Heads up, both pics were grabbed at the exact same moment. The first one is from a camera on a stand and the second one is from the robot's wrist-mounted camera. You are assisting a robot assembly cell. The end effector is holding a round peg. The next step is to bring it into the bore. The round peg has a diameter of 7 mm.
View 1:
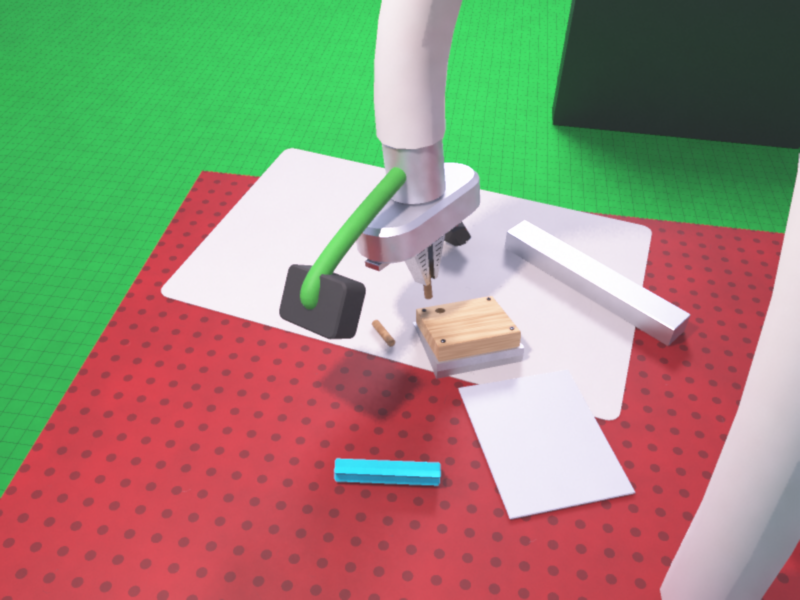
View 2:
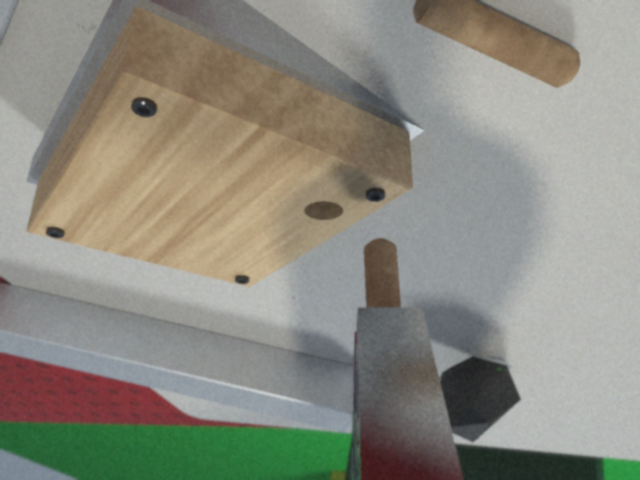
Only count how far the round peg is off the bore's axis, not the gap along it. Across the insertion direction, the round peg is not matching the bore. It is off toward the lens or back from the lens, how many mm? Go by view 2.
Back from the lens, 0.9 mm.

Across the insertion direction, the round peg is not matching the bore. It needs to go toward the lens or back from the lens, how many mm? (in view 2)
Toward the lens, 0.9 mm.

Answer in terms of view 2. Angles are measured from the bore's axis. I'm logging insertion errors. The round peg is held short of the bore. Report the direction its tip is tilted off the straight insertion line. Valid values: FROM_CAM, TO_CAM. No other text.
FROM_CAM

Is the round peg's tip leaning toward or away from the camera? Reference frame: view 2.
It's leaning away from the camera.

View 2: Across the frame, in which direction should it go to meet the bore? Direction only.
left

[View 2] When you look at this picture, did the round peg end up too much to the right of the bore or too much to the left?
right

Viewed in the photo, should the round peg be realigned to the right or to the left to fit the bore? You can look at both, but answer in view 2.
Left
